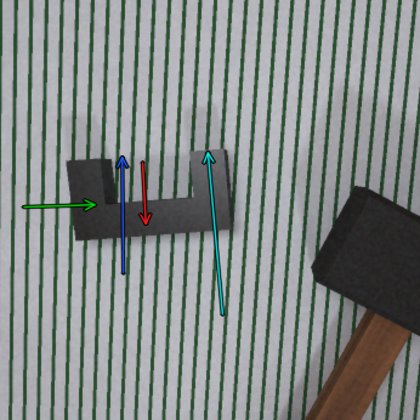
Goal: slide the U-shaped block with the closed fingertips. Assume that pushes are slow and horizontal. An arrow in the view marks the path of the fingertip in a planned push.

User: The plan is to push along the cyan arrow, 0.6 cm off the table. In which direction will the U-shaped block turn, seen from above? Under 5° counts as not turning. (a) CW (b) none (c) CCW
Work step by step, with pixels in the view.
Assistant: The push goes from (222, 314) to (207, 152).
In the view, it goes mostly up.
The center of mass is at (154, 202).
The push's line passes right of the center of mass.
Pushing up, right of the center of mass, turns it counterclockwise.
Answer: c
